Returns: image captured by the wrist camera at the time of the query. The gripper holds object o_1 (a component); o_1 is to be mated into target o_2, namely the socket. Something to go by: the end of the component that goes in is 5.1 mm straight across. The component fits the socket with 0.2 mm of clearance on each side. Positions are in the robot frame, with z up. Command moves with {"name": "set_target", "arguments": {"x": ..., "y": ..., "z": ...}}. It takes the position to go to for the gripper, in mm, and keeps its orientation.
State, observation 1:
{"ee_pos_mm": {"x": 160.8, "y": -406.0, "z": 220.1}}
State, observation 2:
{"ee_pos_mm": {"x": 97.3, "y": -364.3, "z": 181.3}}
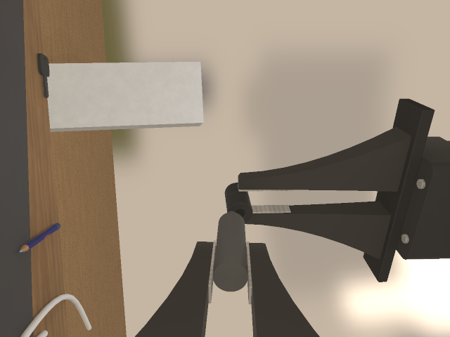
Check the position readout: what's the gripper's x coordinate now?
97.3
